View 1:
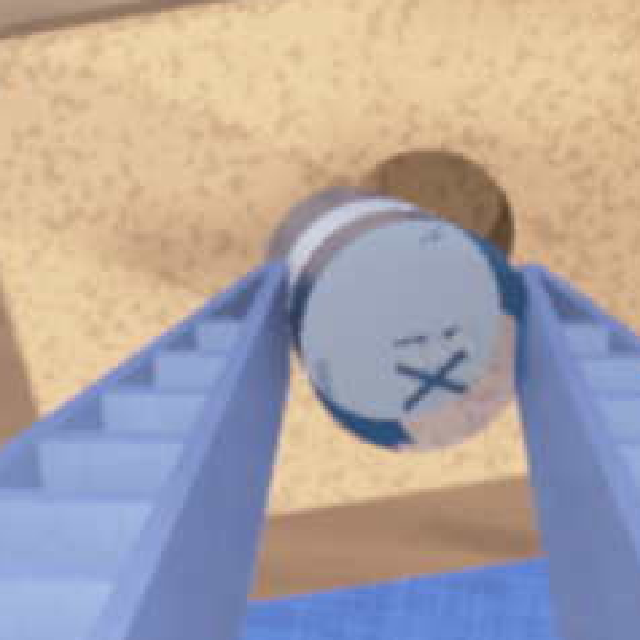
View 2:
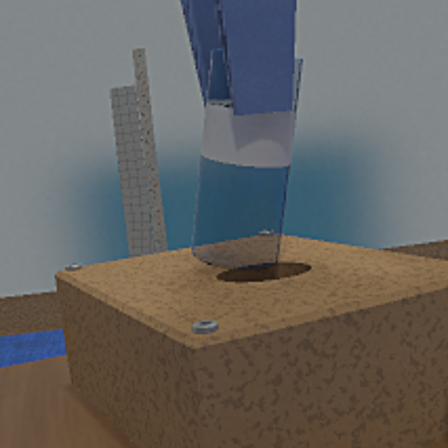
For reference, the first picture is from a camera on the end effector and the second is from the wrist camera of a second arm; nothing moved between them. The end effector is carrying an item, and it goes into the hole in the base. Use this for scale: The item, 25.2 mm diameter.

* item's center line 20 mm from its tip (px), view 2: (242, 190)
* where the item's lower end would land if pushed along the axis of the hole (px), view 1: (348, 263)
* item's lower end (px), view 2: (234, 258)
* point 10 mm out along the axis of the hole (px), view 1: (428, 253)
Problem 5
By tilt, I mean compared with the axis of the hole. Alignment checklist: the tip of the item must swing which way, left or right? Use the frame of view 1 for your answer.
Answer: right
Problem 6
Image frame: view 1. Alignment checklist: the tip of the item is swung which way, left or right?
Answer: left
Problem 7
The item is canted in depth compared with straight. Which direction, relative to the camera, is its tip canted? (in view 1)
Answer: Away from the camera
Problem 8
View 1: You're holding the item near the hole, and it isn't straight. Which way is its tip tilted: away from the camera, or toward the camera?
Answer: away
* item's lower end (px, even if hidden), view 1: (347, 269)
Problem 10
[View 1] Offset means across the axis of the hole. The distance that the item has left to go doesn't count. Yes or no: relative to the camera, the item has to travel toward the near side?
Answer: Yes
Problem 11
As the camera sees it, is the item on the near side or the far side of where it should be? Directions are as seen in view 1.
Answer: the far side
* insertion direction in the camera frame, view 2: [0.11, 0.99, 0.12]
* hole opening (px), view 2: (263, 271)
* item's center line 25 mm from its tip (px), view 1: (371, 292)
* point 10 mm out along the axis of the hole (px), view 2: (259, 236)
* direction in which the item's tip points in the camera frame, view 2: [-0.11, 0.97, 0.24]
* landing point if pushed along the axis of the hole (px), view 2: (235, 268)
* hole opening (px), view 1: (427, 234)
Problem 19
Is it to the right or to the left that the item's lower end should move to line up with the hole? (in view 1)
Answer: right
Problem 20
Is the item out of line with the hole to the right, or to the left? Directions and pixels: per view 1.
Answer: left
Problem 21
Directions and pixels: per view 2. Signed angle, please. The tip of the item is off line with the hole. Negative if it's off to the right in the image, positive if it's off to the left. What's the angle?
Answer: 12.3°
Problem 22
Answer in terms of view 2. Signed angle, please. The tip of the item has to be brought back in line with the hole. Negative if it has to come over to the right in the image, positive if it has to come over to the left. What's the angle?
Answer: -12.3°
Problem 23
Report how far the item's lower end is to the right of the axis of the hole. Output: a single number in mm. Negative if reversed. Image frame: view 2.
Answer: -7.8
